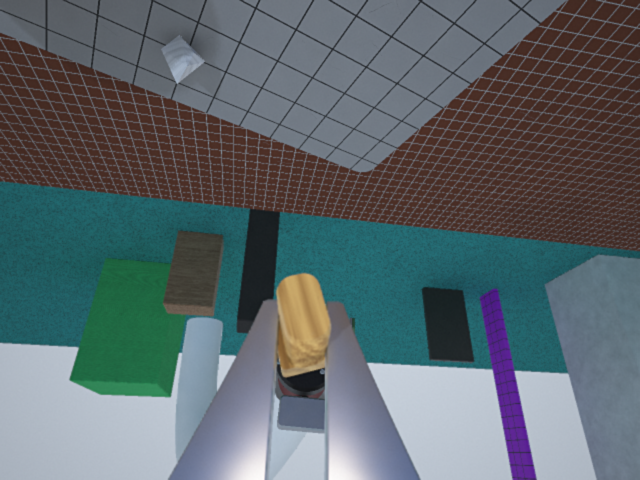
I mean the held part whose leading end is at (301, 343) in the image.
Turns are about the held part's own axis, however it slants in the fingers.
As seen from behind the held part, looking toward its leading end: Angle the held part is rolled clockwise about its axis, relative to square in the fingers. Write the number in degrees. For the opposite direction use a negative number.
-15.4
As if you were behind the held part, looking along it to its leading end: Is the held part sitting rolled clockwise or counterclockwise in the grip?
Counterclockwise
